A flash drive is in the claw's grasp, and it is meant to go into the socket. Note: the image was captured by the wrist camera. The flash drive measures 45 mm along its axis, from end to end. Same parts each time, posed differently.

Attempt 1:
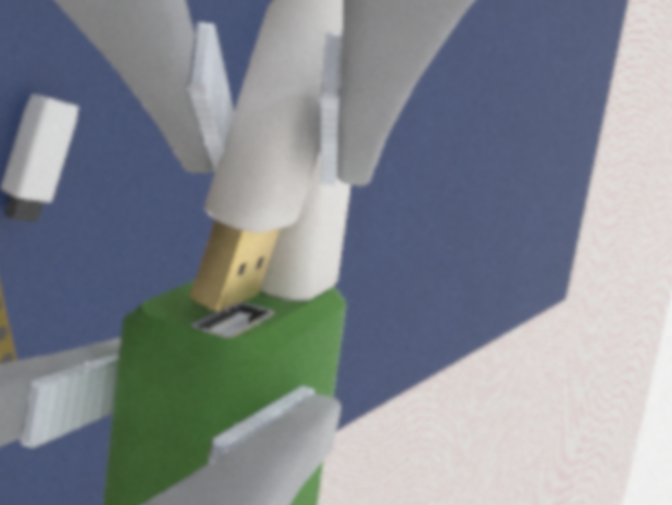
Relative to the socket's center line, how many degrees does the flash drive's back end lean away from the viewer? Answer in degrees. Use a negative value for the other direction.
-2
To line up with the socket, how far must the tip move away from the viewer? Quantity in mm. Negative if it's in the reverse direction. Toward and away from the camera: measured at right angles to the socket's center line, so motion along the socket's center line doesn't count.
-1
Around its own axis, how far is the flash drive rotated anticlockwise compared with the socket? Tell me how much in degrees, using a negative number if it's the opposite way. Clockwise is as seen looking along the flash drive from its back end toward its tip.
0
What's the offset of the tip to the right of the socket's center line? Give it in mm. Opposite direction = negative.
-2
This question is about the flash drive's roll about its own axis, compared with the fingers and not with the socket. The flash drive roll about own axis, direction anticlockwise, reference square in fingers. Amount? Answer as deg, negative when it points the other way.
-22
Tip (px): (224, 297)
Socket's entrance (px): (234, 319)
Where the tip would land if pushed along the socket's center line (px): (222, 315)

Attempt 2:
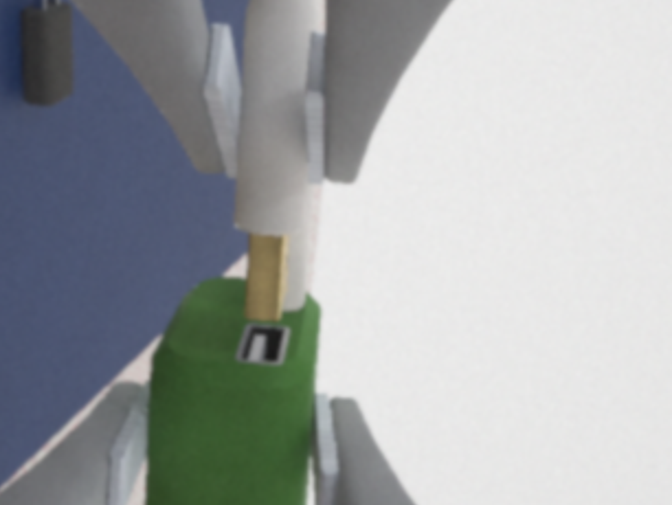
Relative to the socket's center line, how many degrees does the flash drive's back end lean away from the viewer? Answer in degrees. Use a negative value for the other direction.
0
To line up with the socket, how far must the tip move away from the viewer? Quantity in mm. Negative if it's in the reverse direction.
0
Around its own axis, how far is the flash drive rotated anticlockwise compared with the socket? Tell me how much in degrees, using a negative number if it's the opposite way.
0
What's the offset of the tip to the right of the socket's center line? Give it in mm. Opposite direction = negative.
0
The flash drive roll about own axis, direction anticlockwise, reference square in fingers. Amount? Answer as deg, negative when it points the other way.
0
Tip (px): (266, 305)
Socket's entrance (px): (263, 343)
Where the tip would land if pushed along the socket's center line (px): (263, 343)

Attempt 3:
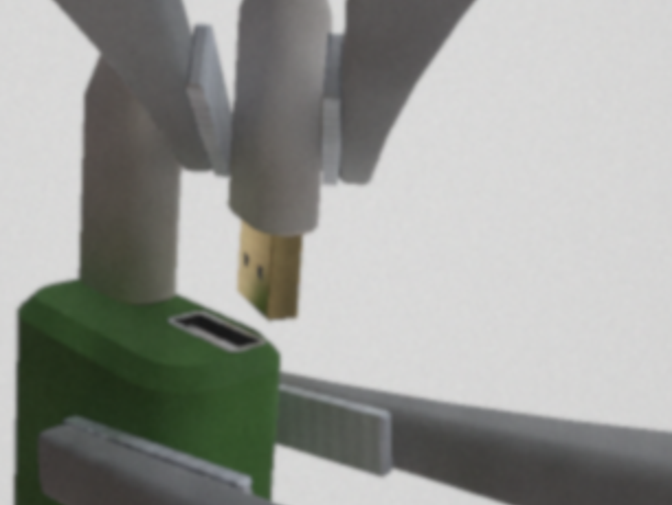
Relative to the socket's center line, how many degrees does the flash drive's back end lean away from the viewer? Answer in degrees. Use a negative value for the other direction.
0
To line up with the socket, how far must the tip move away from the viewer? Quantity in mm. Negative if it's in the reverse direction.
-6
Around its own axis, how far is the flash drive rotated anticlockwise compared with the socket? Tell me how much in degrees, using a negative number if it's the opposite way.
-22
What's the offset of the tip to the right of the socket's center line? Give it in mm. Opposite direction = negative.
+6
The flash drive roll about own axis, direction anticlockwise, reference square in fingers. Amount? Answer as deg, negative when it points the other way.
+27
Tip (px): (266, 305)
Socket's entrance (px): (216, 330)
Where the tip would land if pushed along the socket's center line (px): (265, 317)

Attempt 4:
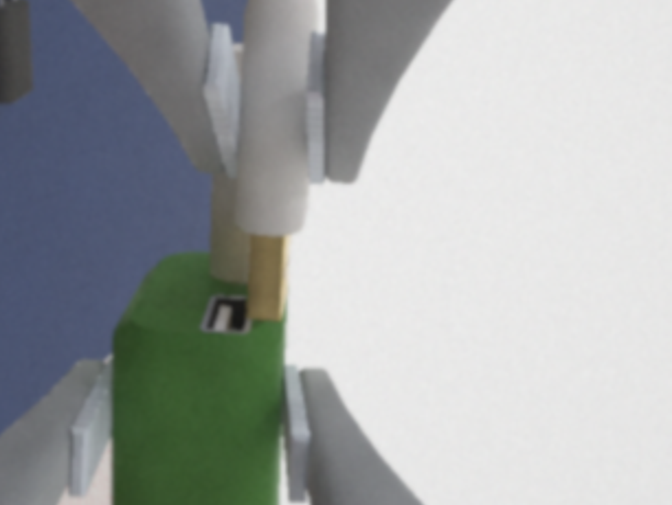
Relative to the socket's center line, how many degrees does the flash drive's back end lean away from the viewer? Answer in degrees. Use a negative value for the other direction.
0
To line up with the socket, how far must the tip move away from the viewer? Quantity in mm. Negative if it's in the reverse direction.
-3
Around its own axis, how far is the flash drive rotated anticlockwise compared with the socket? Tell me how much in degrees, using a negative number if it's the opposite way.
-2
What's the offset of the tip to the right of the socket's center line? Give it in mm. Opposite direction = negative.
+5
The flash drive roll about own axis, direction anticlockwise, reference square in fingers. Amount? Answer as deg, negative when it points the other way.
0
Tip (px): (267, 305)
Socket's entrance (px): (229, 313)
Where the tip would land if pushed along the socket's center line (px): (267, 306)

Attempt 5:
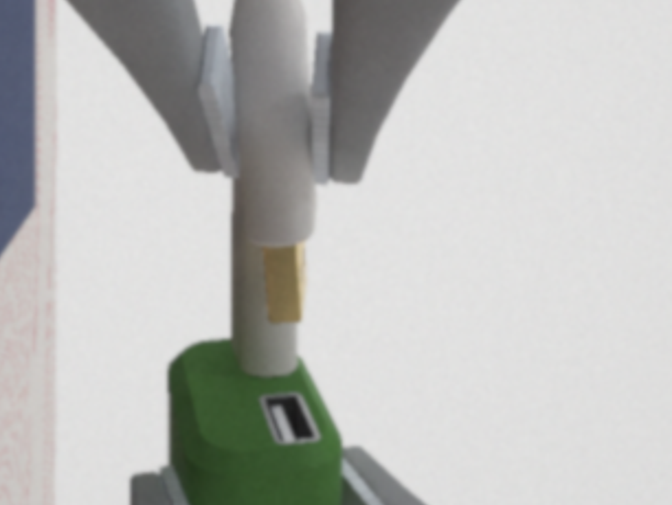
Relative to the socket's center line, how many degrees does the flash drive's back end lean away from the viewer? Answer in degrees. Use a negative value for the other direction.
-5
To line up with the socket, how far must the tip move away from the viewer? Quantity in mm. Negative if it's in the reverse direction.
-1
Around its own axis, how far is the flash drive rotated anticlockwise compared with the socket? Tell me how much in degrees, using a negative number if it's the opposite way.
-16
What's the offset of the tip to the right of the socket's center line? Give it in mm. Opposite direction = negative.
0
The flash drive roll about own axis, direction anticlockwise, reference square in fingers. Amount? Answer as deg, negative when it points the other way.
0
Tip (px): (288, 302)
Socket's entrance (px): (288, 417)
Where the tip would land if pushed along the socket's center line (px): (287, 412)
